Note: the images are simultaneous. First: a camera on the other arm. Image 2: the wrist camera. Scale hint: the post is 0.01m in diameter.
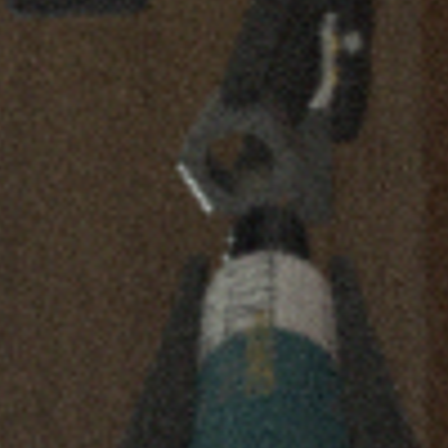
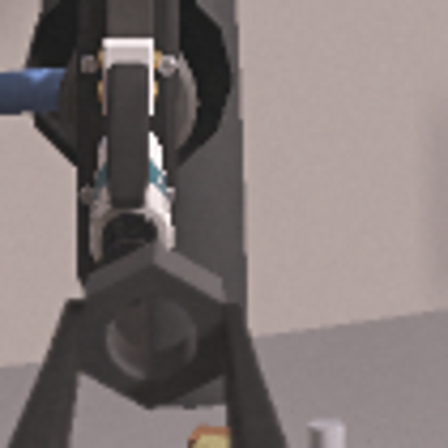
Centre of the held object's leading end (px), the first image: x=239, y=163
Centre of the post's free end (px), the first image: x=268, y=239
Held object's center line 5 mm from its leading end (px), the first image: x=241, y=150
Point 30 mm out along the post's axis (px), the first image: x=268, y=151
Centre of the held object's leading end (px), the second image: x=153, y=311
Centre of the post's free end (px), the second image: x=131, y=270
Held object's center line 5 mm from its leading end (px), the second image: x=152, y=327
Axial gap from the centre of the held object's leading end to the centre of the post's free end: 31.2 mm
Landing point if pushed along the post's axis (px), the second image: x=148, y=243
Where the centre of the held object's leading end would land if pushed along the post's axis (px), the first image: x=233, y=257
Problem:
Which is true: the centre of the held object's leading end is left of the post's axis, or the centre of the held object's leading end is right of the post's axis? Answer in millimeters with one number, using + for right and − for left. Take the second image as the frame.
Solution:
2.7
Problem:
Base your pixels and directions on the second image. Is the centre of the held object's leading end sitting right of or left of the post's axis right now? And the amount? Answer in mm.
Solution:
2.7 mm right
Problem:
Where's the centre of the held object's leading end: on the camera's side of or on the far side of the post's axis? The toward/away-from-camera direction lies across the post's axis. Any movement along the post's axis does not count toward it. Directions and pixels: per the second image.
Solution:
Camera's side
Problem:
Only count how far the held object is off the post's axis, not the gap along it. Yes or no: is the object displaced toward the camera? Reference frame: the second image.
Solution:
Yes
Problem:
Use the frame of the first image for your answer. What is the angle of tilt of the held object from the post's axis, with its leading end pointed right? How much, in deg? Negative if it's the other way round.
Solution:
-3
